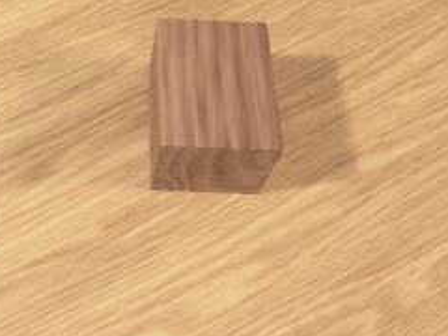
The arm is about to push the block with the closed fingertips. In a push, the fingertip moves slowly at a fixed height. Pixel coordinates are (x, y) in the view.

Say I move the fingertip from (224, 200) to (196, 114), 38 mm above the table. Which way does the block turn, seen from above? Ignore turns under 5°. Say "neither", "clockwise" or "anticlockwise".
clockwise

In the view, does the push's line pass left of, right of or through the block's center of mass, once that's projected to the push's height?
Left of it

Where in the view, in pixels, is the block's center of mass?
(208, 106)

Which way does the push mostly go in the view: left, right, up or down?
up
